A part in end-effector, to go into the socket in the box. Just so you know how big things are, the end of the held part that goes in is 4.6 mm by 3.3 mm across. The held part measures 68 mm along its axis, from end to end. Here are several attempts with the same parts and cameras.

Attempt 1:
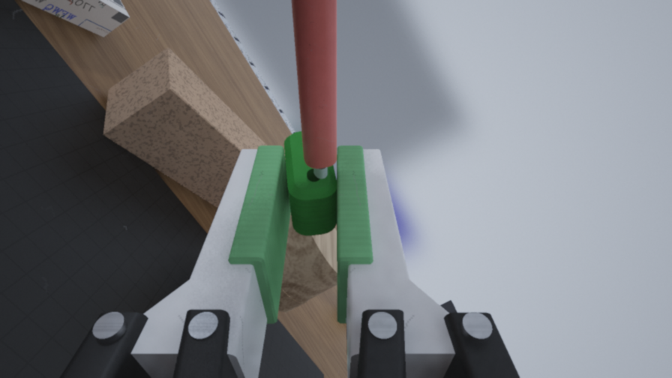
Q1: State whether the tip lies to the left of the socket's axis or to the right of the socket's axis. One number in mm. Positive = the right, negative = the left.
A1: 1.8
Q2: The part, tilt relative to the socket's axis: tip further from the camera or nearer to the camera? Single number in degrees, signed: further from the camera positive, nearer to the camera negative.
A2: -3
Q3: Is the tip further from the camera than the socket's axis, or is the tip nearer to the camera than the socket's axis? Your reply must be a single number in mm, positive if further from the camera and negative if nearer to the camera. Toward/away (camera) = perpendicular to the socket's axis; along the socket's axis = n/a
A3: 0.4
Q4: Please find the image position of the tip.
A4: (320, 173)
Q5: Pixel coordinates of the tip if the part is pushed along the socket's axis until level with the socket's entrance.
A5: (320, 173)

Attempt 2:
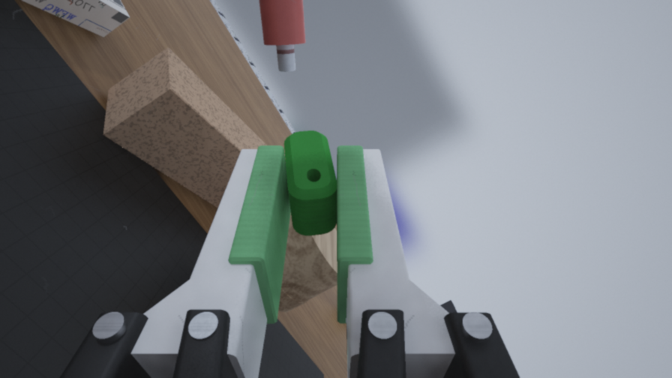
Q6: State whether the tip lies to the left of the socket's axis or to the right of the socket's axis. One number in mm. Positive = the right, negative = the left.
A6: -4.1
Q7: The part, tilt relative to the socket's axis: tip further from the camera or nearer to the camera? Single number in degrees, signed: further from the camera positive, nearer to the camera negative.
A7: -20
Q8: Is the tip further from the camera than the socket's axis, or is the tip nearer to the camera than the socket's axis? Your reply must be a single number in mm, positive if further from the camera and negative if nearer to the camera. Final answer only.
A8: -0.3
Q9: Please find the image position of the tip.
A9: (287, 70)
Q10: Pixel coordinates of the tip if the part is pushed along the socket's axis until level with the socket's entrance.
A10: (297, 177)

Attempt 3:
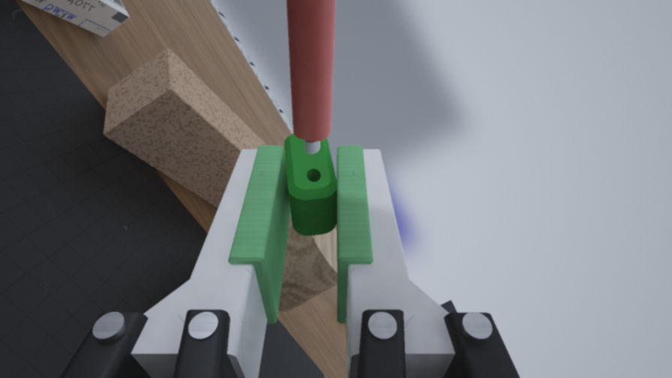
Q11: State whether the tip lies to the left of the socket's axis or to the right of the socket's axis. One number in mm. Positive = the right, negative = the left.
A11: 0.0
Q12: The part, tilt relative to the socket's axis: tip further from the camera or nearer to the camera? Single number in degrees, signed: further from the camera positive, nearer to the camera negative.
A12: -1
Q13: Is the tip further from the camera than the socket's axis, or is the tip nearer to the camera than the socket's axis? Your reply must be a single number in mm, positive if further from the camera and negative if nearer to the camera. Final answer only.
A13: -3.6
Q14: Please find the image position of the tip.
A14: (312, 148)
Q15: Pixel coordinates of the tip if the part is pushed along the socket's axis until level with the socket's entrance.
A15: (314, 185)

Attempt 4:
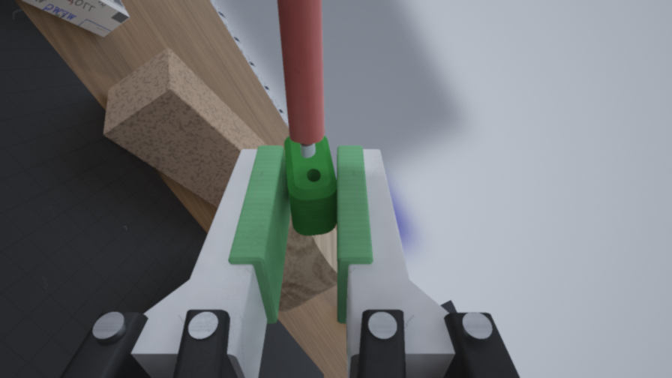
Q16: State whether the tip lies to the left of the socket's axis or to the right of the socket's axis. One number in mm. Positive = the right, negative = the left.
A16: -1.0
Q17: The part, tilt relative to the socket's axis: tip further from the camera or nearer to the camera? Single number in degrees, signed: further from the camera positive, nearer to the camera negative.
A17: -7
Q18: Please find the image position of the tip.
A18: (308, 152)
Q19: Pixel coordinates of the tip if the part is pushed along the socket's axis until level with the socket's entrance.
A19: (309, 175)

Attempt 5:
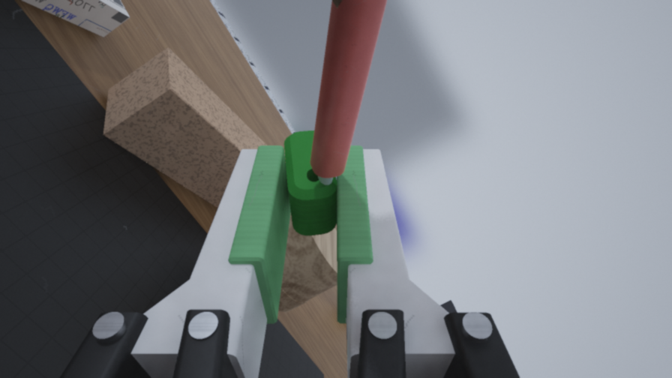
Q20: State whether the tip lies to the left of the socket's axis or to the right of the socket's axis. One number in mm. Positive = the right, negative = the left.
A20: 2.7
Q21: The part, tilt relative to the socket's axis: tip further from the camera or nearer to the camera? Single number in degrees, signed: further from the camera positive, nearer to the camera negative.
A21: 7
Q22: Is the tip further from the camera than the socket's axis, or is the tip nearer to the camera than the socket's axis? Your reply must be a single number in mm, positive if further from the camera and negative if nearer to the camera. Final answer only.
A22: -2.7
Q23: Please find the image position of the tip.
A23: (324, 178)
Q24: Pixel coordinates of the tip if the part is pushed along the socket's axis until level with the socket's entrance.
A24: (325, 182)

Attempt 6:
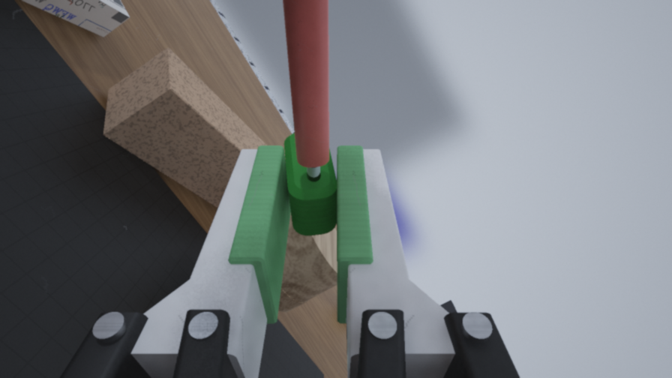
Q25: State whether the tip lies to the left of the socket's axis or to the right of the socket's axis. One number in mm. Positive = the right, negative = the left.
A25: 0.0
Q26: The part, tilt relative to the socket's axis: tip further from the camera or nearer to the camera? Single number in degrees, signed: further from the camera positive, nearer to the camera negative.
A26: 0
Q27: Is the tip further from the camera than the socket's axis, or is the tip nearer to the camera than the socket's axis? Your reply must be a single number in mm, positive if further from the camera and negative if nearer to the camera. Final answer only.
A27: 0.0
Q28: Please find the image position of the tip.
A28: (313, 171)
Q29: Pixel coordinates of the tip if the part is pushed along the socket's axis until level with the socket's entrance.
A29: (313, 175)

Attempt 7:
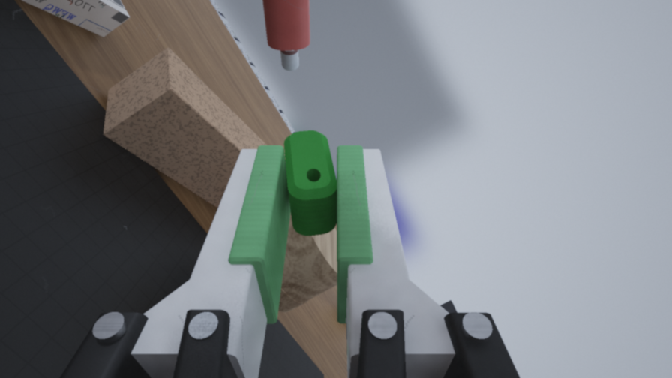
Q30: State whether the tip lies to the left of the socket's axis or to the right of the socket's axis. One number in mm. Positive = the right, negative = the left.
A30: -3.4
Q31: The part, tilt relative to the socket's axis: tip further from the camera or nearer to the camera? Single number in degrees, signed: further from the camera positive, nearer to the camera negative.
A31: 2
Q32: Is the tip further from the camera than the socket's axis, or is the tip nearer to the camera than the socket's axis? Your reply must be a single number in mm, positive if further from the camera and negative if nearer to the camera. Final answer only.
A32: -0.2
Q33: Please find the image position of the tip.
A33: (290, 64)
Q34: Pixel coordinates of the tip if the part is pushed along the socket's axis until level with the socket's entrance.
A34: (299, 176)

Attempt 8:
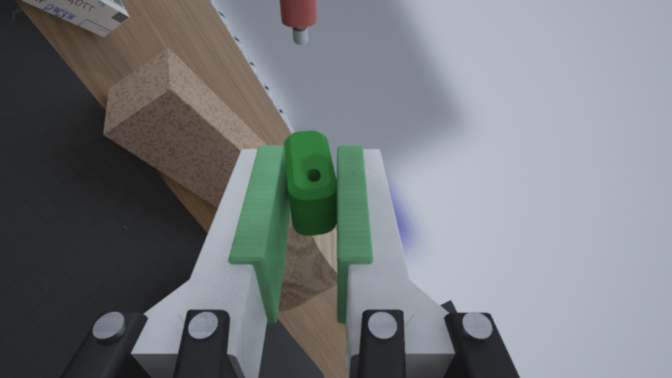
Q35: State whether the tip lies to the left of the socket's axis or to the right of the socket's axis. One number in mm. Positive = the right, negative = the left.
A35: -1.4
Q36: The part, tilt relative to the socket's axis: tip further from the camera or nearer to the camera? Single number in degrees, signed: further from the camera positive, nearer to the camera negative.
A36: 4
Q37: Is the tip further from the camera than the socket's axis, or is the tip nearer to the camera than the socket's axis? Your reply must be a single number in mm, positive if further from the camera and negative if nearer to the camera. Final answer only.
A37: 15.6
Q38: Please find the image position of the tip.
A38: (300, 40)
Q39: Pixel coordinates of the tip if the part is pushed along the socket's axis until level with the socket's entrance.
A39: (306, 136)
